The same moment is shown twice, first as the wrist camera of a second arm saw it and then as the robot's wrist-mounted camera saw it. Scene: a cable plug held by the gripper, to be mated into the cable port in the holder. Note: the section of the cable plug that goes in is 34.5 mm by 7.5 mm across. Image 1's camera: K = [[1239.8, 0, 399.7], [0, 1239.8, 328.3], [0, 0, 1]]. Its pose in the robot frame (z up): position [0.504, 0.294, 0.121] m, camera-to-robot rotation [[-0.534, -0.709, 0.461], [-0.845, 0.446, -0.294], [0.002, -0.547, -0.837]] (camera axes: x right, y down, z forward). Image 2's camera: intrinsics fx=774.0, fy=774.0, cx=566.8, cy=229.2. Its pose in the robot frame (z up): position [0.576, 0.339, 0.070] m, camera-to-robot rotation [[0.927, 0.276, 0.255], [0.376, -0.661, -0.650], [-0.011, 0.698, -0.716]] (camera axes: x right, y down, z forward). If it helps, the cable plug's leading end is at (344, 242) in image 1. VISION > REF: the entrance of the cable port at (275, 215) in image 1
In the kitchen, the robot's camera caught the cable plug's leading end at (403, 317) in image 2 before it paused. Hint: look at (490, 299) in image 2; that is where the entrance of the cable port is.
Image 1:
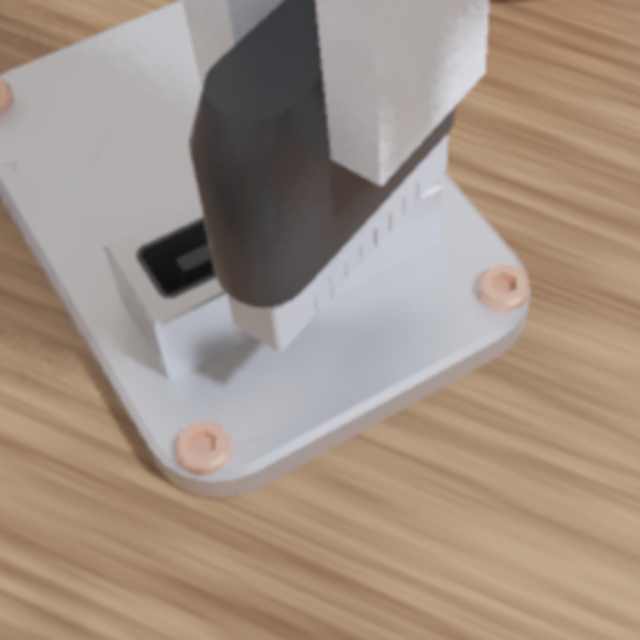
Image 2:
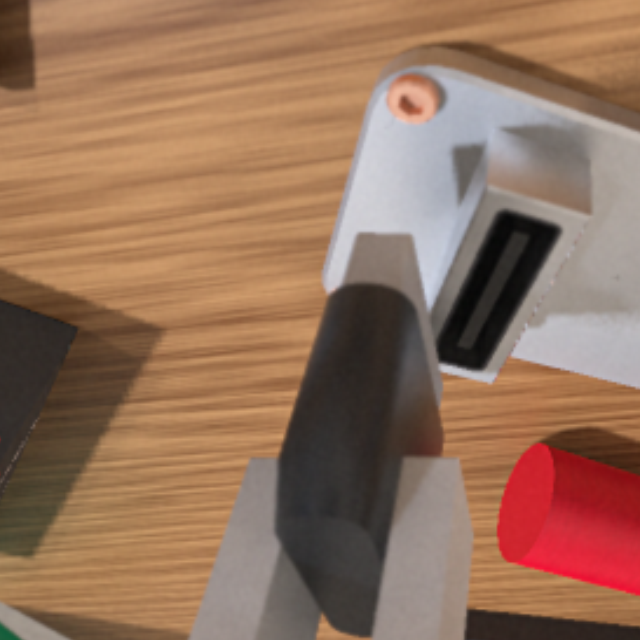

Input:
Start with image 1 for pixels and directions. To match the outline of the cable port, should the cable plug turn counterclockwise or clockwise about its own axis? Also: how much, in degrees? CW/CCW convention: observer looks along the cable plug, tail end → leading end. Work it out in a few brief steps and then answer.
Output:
Across its leading end, its midline runs from (319, 228) to (368, 256)
Matched to the cable port, that would run from (328, 222) to (359, 263)
So it's rolled about 22° counterclockwise
=> 22° clockwise

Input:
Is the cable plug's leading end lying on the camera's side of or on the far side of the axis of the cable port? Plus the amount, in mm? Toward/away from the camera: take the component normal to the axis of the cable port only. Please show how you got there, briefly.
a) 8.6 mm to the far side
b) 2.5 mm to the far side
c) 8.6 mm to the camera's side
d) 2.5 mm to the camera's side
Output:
Image 1: leading end at (344, 242), cable port at (275, 215)
Image 2: leading end at (403, 317), cable port at (490, 299)
Let g be the gap along the axis, d the offset away from image 1's camera, and s the offset to the right in image 1
s ≈ 8.2 mm
In image 1 it looks -4.3 mm out along the axis: 0.63 g + 0.78 d - 0.03 s = -4.3
In image 2 it looks -11.9 mm across the axis (right is positive): 0.77 d - 0.64 s = -11.9
Solving: g = 4.3 mm, d = -8.6 mm
=> c
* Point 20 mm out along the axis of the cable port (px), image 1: (261, 107)
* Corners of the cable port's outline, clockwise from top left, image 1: (137, 252), (375, 140), (407, 179), (166, 297)
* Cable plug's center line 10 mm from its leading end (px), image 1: (341, 190)
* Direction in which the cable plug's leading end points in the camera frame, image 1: [0.00, 0.55, 0.84]
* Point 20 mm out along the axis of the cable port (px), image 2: (477, 417)
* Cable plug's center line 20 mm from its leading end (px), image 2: (377, 442)
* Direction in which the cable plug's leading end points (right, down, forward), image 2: [0.01, -0.70, 0.72]
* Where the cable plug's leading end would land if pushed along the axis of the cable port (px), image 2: (408, 294)
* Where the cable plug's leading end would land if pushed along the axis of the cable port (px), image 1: (345, 263)
